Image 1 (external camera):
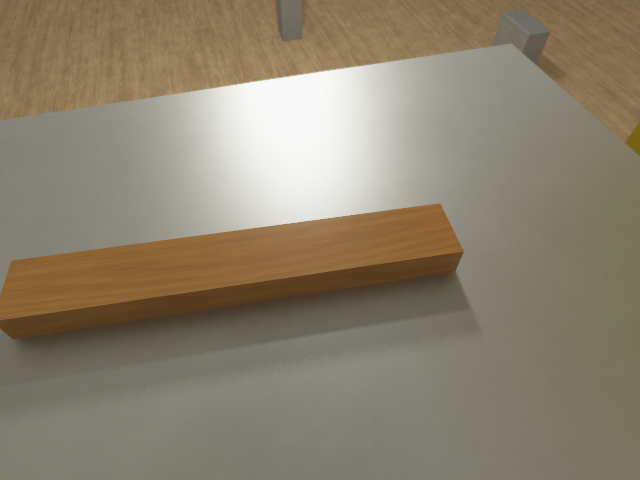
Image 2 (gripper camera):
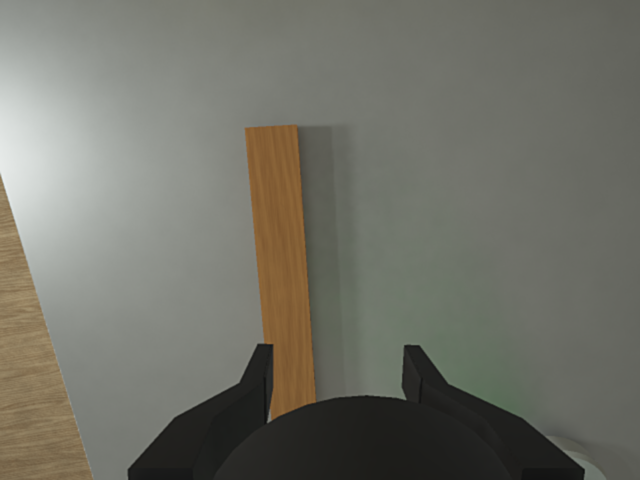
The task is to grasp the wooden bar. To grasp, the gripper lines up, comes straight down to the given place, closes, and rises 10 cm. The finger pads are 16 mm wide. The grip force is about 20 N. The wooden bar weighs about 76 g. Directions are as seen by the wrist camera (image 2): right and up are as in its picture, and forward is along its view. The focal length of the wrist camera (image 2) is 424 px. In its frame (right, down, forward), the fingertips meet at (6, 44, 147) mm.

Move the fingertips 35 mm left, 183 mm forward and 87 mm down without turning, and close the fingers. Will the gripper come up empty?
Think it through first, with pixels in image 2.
Open fingertips: (254, 408) and (312, 408)
Their height above the table: 0 mm
Way in: a finger hits the wooden bar at (313, 411).
Answer: Yes.

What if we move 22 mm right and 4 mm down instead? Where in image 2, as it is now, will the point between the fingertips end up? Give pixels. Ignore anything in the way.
(400, 378)

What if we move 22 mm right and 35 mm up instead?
(401, 265)

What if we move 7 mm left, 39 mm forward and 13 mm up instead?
(318, 310)

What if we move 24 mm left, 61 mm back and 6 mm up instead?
(231, 422)

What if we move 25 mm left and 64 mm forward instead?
(283, 327)

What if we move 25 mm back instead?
(342, 391)

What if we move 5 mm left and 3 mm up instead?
(325, 356)

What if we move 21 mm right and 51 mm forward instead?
(378, 333)
